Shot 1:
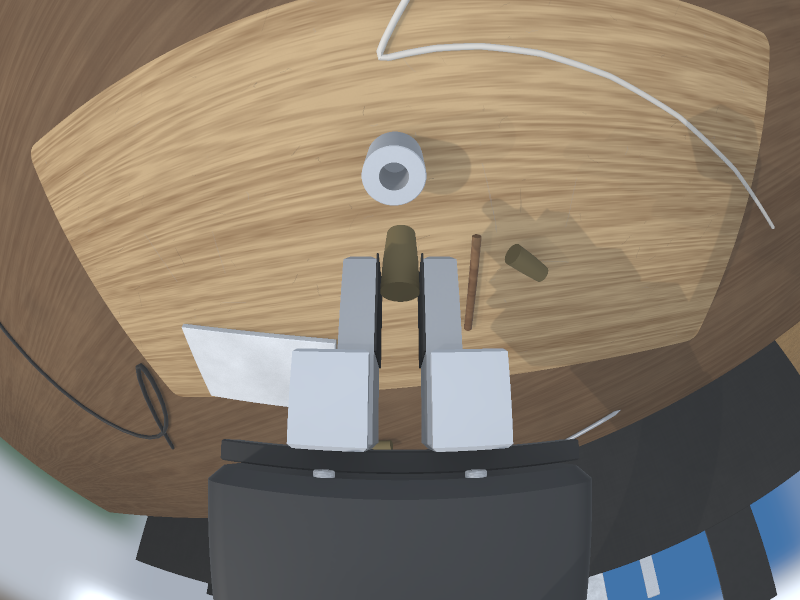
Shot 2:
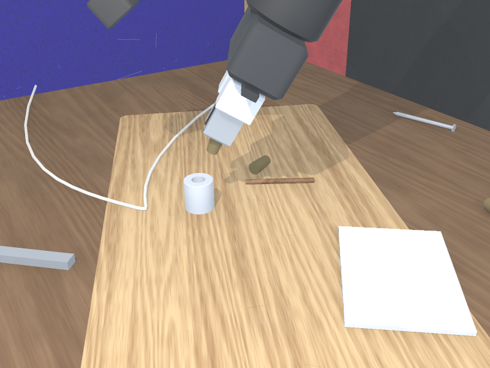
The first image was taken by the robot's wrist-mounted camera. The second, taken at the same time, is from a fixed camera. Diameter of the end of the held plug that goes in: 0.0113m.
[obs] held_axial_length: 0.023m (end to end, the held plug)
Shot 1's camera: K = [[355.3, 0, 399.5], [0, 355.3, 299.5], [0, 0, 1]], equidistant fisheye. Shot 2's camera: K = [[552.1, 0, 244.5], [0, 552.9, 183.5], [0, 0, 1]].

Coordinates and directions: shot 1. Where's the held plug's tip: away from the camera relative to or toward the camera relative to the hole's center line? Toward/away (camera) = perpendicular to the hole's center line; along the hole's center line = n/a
Away
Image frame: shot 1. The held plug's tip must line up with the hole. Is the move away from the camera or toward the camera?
Toward
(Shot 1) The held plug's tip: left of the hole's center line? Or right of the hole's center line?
Right
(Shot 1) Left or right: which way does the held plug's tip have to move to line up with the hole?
Left
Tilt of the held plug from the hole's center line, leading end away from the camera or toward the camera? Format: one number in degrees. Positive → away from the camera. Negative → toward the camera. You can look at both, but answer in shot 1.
-22
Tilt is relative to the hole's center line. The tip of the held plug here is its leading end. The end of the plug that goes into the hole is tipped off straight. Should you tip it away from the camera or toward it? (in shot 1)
away
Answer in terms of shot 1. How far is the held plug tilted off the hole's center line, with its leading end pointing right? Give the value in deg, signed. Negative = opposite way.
1
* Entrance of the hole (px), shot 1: [393, 176]
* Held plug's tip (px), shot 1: [401, 234]
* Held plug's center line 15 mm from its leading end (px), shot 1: [400, 270]
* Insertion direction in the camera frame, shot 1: [0.00, -0.63, 0.78]
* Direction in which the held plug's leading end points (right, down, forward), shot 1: [0.02, -0.88, 0.48]
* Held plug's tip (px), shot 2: [211, 151]
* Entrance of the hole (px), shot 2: [198, 179]
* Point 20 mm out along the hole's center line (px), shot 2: [197, 157]
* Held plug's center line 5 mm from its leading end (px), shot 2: [214, 146]
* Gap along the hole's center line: 24.3 mm
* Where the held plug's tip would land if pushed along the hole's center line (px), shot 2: [213, 177]
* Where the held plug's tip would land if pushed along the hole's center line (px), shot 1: [401, 205]
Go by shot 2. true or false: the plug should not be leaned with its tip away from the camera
true
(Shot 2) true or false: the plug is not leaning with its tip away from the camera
false
